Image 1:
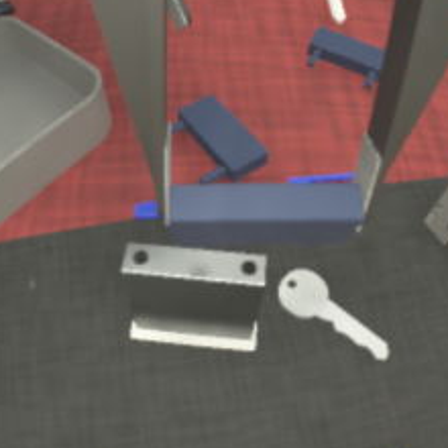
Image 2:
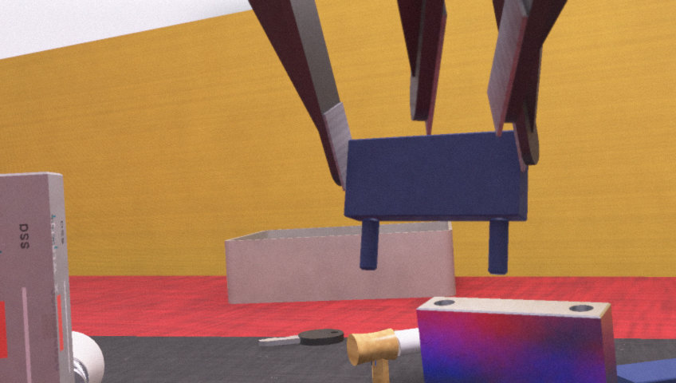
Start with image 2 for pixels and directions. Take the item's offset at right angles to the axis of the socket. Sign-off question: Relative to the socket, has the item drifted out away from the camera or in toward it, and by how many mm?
Out away from the camera, 3.9 mm
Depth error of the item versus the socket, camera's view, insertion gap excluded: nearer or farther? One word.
farther
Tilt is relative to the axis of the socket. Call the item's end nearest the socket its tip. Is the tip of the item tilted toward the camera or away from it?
toward
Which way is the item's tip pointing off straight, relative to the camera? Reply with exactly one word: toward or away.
toward
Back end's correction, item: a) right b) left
b
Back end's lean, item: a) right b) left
a
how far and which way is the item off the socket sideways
18.4 mm left
